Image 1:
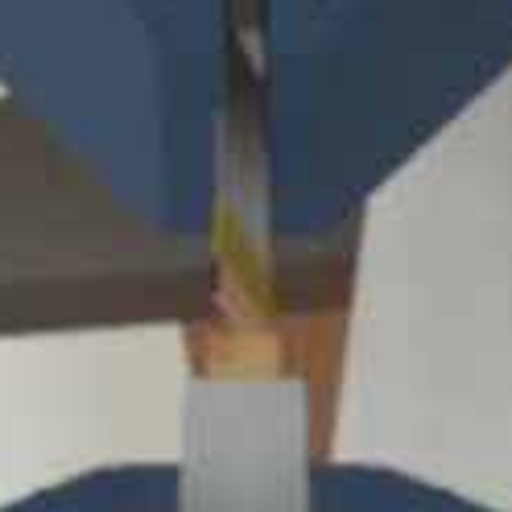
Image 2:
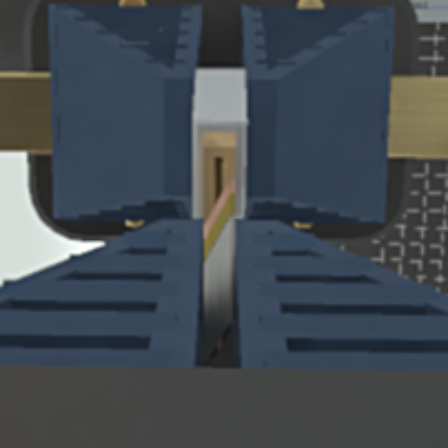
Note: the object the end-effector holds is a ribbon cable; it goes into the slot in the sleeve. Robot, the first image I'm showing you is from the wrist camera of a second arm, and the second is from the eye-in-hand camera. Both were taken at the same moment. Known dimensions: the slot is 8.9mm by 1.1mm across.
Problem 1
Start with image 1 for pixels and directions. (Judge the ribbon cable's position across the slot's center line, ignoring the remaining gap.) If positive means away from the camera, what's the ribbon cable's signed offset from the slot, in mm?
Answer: +1.9 mm
